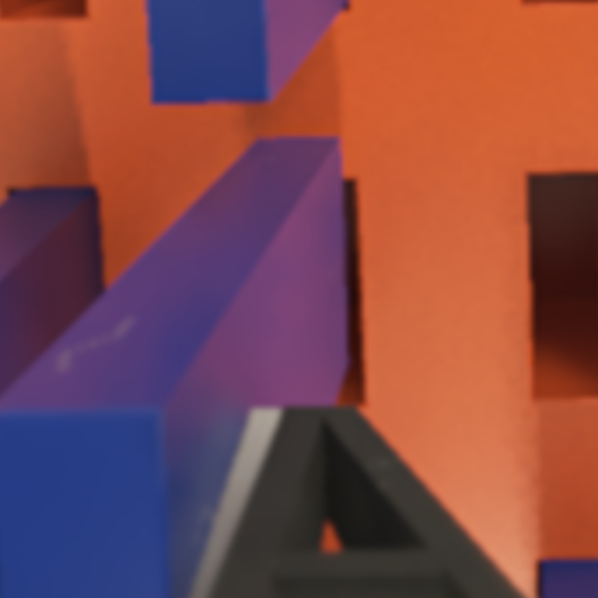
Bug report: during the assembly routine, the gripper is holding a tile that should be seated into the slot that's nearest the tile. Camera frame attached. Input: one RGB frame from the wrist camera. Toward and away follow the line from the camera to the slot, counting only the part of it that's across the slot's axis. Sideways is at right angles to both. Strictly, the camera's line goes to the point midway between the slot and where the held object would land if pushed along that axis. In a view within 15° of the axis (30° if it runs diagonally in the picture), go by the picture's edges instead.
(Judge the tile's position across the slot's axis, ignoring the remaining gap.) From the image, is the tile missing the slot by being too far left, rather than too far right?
Yes
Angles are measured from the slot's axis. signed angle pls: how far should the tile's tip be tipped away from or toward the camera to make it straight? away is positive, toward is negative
-3°
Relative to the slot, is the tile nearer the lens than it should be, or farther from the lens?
Nearer
